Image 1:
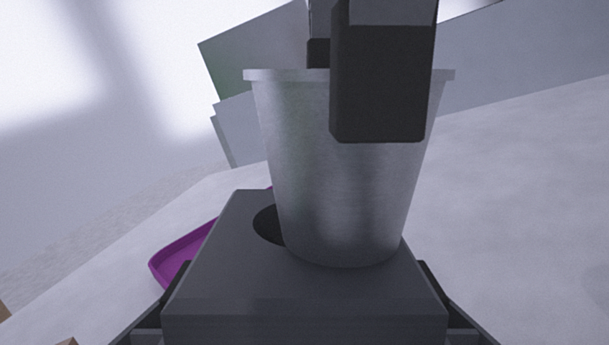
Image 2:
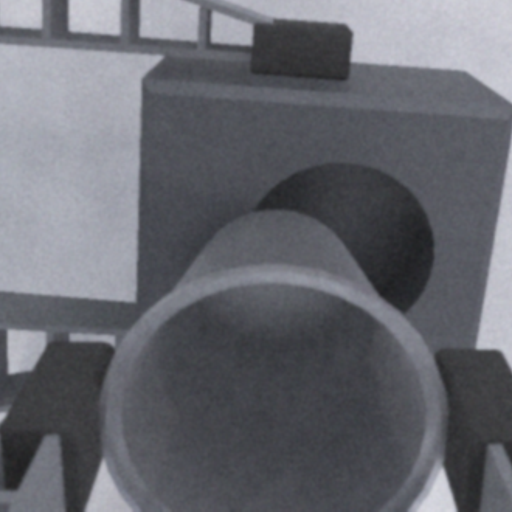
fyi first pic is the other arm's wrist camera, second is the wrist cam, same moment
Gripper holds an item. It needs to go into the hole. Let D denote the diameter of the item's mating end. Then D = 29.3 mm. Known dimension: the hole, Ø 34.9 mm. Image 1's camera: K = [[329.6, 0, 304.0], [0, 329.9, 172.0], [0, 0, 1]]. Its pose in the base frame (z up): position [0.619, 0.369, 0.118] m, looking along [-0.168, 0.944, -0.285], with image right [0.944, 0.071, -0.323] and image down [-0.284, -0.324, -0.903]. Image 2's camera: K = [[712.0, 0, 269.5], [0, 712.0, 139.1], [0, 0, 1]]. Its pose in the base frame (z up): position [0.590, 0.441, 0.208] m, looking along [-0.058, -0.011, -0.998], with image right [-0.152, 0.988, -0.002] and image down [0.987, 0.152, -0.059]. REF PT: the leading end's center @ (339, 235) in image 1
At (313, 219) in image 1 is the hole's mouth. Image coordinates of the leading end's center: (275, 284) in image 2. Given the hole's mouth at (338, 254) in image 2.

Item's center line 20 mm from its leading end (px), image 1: (342, 160)
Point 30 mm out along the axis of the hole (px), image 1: (313, 115)
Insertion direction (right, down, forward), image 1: [0.00, 0.96, 0.29]
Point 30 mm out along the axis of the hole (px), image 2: (354, 344)
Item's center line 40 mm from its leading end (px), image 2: (273, 428)
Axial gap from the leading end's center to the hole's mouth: 0.6 mm
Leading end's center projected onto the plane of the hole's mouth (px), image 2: (275, 283)
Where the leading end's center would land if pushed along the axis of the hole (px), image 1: (339, 237)

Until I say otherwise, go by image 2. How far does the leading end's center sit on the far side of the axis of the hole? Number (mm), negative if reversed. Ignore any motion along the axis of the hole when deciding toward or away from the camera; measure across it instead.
4.8

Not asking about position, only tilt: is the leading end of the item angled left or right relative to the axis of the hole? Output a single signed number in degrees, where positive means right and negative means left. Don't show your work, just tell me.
0
